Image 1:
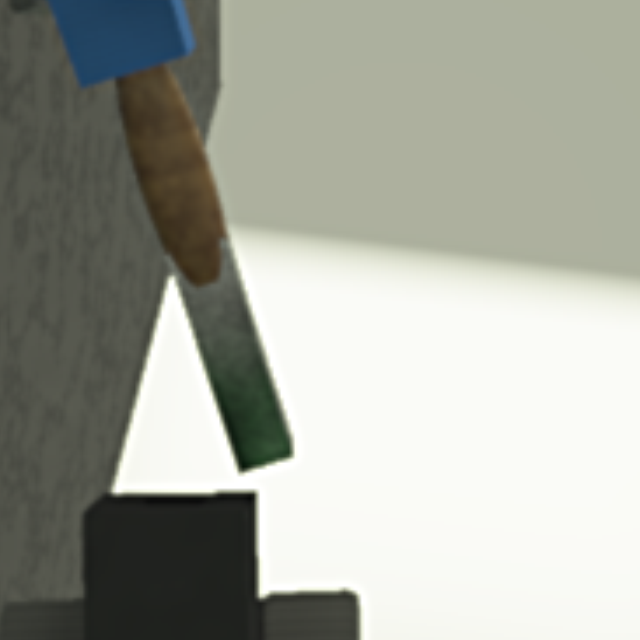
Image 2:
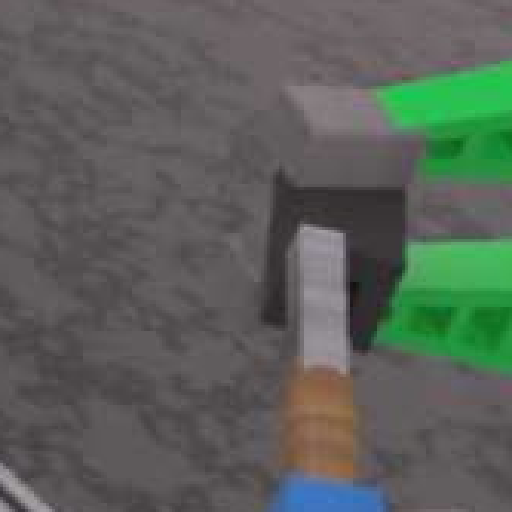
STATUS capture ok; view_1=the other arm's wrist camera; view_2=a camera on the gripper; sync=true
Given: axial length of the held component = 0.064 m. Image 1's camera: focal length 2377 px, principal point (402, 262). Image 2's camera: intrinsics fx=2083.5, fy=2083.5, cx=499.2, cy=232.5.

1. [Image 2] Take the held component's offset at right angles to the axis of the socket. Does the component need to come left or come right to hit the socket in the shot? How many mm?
Right, 2.1 mm
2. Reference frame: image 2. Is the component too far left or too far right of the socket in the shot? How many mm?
Left, 2.1 mm
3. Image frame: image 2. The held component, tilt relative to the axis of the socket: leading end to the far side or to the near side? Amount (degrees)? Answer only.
near side, 18°
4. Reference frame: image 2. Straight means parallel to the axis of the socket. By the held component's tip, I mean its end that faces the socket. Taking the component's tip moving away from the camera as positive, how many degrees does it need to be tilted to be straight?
18°
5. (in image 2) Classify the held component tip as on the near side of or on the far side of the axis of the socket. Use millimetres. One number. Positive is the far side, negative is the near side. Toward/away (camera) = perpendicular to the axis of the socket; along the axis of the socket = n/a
-7.7
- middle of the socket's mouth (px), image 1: (172, 501)
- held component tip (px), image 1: (267, 460)
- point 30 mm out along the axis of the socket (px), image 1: (162, 89)
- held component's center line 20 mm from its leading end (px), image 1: (185, 207)
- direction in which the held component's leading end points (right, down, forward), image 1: [0.29, 0.94, 0.17]
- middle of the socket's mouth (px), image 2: (332, 294)
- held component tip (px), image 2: (314, 242)
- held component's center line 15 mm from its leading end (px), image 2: (317, 364)
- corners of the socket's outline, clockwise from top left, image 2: (319, 269), (363, 283), (346, 319), (303, 306)
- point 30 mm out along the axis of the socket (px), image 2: (324, 480)
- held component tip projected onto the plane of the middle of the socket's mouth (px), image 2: (315, 229)
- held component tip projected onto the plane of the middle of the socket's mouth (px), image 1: (268, 491)
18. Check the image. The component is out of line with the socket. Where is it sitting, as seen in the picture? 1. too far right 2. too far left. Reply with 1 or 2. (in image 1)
1
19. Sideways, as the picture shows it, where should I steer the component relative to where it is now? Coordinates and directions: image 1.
Further left
